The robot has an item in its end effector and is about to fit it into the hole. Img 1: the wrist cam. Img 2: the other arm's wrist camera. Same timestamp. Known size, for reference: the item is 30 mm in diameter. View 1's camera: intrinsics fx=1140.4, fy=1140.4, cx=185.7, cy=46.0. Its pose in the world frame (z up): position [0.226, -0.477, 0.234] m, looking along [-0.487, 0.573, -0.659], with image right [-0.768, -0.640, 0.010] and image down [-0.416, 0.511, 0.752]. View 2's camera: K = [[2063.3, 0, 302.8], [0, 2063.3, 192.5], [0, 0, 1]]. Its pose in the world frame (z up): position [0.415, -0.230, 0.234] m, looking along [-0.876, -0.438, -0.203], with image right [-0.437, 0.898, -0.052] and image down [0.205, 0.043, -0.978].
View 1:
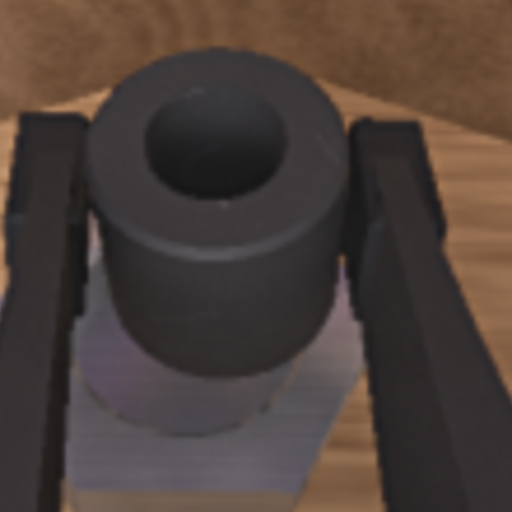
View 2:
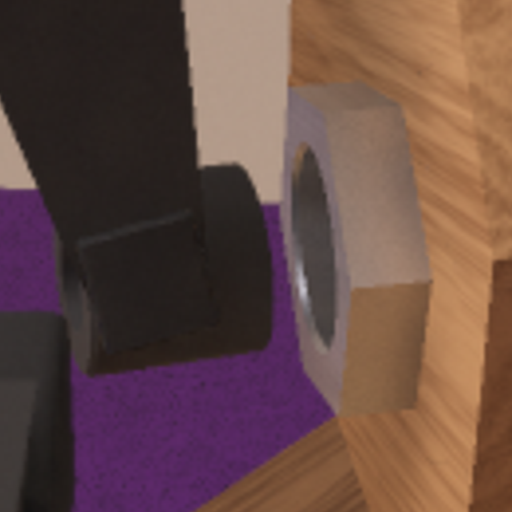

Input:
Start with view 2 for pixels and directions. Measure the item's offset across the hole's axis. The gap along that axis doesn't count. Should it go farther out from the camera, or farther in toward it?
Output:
Farther in toward the camera, 4.8 mm.

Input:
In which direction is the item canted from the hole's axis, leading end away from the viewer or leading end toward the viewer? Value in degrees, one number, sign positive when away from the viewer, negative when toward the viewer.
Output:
+5

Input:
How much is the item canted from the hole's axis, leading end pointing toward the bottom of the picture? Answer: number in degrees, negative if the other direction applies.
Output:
-2
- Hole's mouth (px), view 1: (185, 317)
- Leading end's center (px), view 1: (223, 272)
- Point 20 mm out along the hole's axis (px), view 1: (191, 239)
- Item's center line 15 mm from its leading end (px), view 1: (219, 206)
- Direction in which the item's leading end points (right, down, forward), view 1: [0.05, 0.67, 0.74]
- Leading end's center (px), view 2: (247, 257)
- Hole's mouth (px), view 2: (312, 248)
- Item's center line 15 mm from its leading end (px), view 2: (154, 270)
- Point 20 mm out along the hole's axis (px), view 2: (185, 260)
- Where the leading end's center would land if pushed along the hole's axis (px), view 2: (307, 251)
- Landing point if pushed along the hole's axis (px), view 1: (218, 308)
